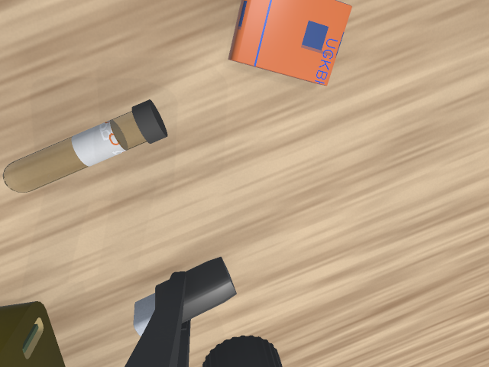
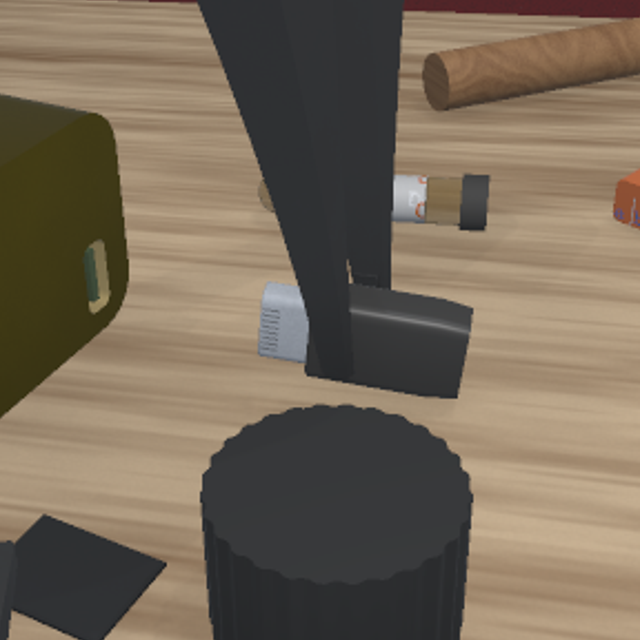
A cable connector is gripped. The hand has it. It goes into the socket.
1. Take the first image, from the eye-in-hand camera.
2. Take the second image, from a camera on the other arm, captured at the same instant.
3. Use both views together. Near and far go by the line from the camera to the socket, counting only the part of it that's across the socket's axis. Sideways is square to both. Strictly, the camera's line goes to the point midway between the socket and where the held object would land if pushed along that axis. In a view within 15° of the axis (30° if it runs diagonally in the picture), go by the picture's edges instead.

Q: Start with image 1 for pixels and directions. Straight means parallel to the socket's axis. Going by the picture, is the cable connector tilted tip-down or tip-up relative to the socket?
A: tip-down
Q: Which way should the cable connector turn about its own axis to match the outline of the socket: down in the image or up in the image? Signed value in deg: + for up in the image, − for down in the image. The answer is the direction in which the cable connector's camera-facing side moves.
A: 0
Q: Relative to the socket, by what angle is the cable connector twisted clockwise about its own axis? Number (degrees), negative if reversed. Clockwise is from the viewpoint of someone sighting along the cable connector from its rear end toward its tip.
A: 0
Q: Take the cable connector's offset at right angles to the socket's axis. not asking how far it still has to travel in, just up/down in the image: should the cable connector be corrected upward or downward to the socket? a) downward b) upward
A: a
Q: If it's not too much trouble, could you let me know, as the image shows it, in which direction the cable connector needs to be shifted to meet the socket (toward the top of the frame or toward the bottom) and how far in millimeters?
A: Toward the bottom of the frame, 1.0 mm
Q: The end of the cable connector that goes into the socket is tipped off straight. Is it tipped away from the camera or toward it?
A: away
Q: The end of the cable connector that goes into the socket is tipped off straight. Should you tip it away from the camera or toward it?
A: toward
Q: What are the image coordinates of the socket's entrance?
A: (33, 337)
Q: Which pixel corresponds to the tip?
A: (137, 318)
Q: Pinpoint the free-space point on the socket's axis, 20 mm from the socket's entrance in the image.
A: (86, 329)
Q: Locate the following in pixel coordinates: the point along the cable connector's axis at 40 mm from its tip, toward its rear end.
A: (226, 275)
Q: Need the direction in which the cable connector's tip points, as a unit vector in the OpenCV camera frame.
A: [-0.91, 0.41, -0.11]
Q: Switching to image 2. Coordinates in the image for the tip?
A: (262, 318)
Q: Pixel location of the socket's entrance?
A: (96, 276)
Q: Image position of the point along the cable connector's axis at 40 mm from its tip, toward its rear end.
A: (459, 352)
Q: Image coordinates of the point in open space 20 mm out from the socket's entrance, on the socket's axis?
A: (174, 298)
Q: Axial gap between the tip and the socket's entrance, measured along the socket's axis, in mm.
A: 40.6 mm
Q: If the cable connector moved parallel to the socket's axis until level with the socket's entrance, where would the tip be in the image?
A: (100, 273)
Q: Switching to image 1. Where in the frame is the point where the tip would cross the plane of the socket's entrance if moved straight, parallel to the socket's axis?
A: (32, 334)
